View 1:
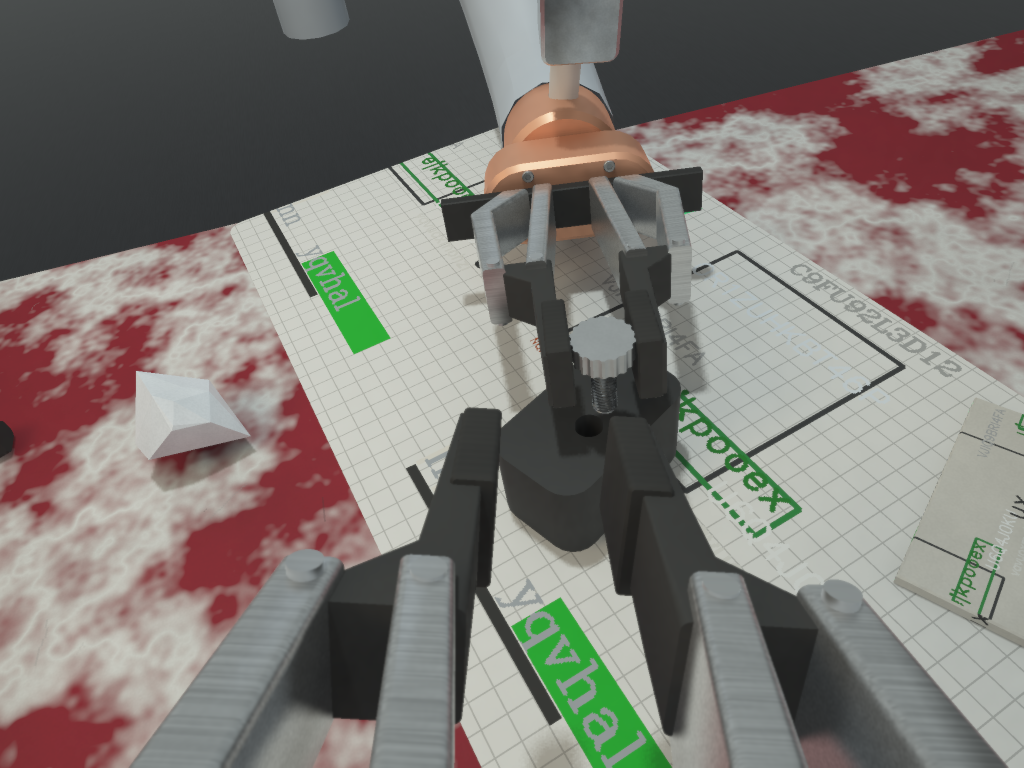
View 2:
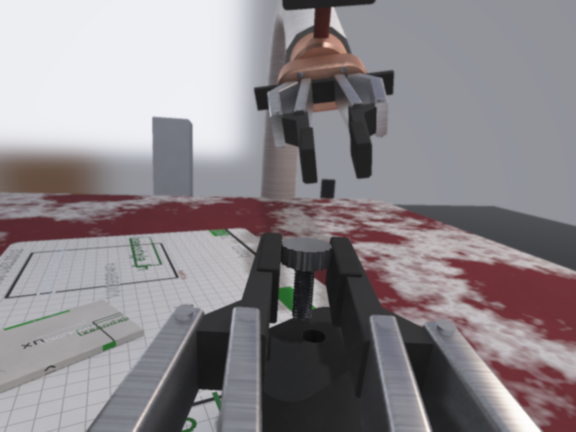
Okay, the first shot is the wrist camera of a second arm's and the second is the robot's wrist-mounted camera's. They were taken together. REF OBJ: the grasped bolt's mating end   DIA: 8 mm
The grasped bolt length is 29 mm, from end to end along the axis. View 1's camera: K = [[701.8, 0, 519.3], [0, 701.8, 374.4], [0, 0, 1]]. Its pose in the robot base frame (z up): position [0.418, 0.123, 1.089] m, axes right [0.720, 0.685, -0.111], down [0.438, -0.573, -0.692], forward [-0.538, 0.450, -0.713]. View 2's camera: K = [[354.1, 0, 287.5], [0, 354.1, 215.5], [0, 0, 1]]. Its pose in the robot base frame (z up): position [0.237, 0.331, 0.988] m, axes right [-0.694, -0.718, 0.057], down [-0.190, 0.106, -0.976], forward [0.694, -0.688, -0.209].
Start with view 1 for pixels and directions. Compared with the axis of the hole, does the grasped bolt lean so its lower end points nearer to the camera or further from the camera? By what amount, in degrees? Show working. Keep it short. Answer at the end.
Lower end at [604, 405]
20 mm back along its center line: [603, 360]
If it were straight, that would be at [603, 360]
The difference has a component of 0.1 px further from the camera
At about 2.38 px/mm, that's 0.1 / 2.38 = 0.0 mm
Its rear end leans asin(0.0 / 20) = 0° that way
Answer: 0°
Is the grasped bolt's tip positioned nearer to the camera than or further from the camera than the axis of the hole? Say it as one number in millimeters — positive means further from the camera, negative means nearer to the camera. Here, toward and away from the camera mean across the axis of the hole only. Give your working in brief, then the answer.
View 1: lower end at [604, 405], hole at [588, 425]
View 2: lower end at [301, 315], hole at [313, 336]
Let g be the gap along the axis, d the offset away from view 1's camera, and s the offset to the right in view 1
s ≈ 5.4 mm
In view 1 it looks 6.2 mm out along the axis: 0.64 g + 0.77 d - 0.01 s = 6.2
In view 2 it looks 6.9 mm out along the axis: 0.86 g - 0.51 d - 0.02 s = 6.9
Solving: g = 8.7 mm, d = 0.9 mm
Answer: 0.9
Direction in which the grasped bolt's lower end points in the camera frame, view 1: [0.11, 0.69, 0.71]
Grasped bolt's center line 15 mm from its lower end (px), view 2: [304, 279]
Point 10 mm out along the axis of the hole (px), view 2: [315, 312]
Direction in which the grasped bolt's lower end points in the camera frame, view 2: [-0.06, 0.98, 0.21]
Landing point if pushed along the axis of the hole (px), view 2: [300, 336]
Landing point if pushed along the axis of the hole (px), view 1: [605, 422]
